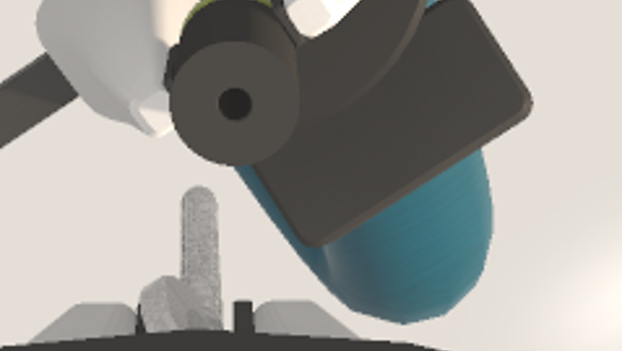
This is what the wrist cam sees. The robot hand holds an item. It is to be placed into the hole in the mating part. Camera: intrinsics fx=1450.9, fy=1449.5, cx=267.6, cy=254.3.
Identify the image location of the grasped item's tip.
(198, 201)

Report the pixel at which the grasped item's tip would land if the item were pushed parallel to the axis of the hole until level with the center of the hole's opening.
(206, 119)

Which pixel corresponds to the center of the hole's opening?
(234, 104)

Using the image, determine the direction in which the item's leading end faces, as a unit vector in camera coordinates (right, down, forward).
[-0.05, -0.39, 0.92]

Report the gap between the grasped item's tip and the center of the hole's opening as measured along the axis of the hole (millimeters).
29

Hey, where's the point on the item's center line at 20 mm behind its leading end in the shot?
(200, 275)

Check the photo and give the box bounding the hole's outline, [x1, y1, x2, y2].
[217, 88, 251, 120]

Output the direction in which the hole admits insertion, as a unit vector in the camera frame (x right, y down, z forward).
[-0.01, -0.40, 0.92]

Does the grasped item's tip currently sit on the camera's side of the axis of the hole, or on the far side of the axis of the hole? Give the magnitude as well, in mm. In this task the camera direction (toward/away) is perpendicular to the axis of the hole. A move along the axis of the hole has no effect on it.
2 mm to the far side

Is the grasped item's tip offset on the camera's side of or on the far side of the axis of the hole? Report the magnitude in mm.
2 mm to the far side

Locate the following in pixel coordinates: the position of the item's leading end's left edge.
(181, 200)

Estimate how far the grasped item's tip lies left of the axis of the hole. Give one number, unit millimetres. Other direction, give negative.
3

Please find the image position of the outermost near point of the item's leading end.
(199, 185)
